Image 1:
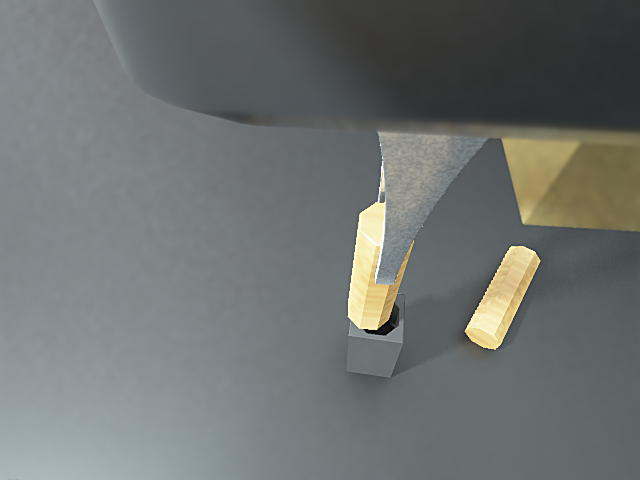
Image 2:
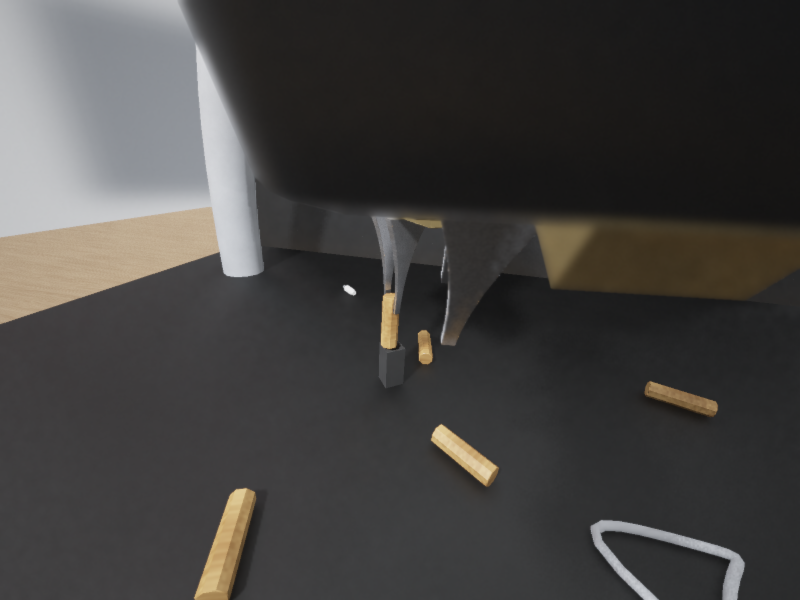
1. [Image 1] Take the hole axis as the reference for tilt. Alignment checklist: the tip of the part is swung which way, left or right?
left
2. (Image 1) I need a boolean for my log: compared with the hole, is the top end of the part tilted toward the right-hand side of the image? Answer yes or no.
yes
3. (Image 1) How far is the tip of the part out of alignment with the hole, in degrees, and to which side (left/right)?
2 degrees, left
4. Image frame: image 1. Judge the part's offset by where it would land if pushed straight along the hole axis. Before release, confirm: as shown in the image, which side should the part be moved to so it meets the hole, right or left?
Right
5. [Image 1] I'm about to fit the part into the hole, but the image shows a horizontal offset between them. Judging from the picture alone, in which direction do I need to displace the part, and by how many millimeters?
Right, 3.8 mm.
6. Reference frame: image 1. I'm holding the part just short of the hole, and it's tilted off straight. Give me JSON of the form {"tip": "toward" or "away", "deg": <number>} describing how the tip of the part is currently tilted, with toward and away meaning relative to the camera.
{"tip": "toward", "deg": 2}
